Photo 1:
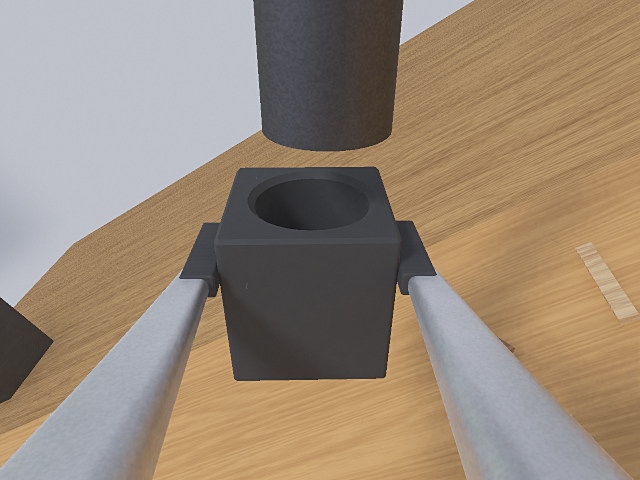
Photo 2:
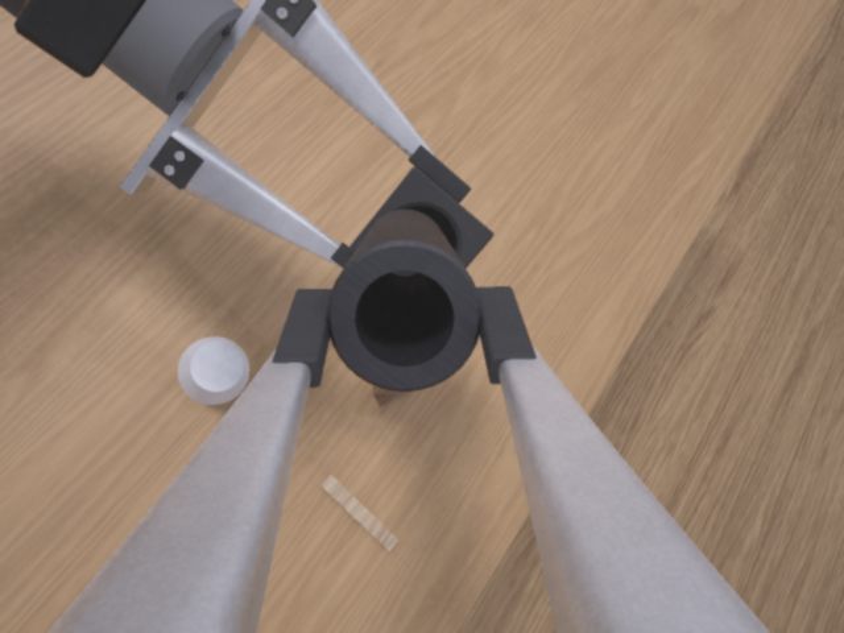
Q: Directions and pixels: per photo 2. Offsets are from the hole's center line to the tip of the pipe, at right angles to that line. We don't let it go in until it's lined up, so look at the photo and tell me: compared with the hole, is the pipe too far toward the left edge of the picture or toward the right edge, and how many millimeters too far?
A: Toward the left edge, 7.0 mm
